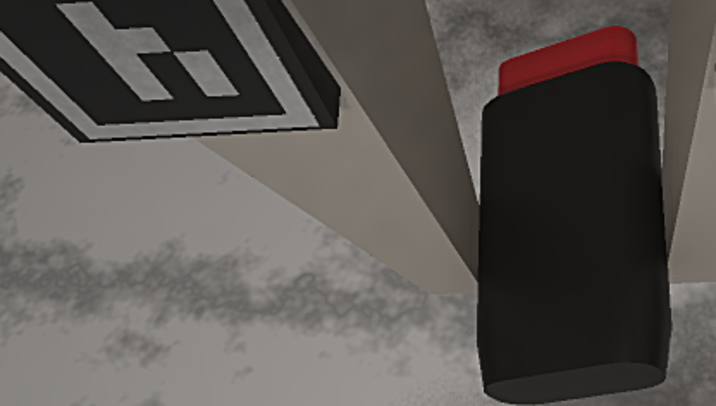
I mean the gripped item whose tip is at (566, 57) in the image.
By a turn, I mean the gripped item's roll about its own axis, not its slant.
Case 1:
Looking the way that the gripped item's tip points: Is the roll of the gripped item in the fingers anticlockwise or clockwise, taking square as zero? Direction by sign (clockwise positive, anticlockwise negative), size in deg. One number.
-20
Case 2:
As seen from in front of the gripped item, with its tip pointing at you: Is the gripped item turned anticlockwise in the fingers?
No
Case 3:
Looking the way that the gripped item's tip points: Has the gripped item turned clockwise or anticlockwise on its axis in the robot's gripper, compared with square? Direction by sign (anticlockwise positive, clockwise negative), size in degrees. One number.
20
